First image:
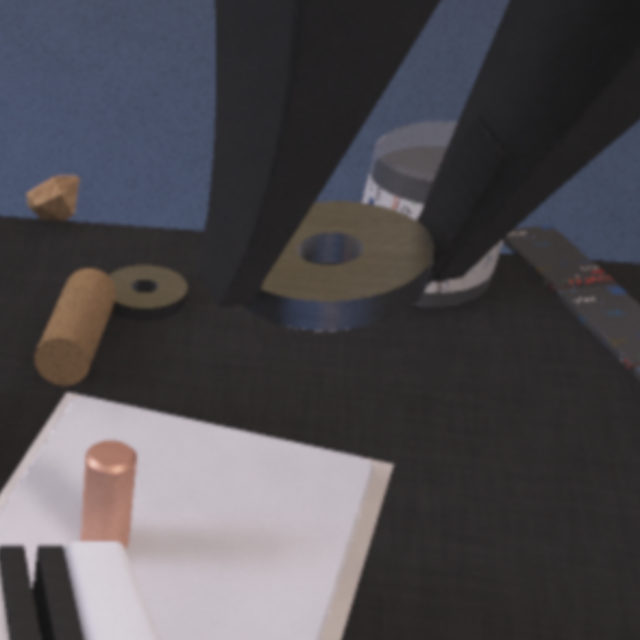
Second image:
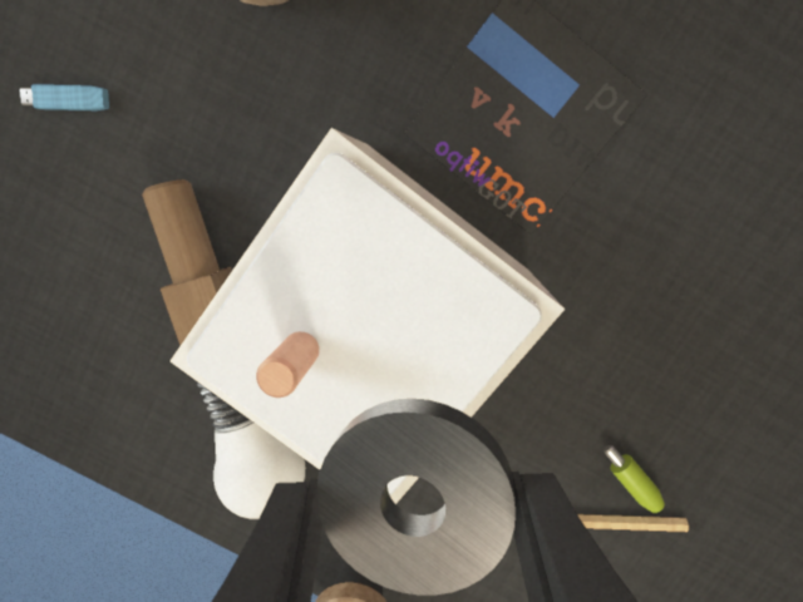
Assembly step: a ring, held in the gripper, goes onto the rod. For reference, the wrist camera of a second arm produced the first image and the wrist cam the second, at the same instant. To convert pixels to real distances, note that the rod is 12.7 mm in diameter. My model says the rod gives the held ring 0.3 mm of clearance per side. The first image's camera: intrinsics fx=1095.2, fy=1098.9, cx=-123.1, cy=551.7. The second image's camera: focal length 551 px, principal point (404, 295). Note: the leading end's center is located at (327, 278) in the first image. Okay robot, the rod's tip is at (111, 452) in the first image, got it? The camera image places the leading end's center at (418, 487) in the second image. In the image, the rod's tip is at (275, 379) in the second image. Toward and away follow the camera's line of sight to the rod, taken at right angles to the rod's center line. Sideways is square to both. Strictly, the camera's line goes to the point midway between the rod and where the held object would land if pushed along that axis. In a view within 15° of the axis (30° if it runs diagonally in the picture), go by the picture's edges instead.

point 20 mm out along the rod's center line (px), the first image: (116, 385)
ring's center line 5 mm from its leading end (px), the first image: (329, 258)
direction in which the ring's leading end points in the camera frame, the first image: [0.20, 0.70, 0.68]
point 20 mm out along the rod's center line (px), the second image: (252, 406)
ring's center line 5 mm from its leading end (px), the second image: (414, 500)
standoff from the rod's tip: 0.044 m
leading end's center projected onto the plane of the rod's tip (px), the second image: (425, 404)
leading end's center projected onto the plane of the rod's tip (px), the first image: (292, 438)

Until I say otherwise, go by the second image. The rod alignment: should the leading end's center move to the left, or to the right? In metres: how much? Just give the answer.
left, 0.043 m

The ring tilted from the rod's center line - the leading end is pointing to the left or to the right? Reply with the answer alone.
right

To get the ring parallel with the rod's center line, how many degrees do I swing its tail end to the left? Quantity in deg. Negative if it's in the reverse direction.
-6
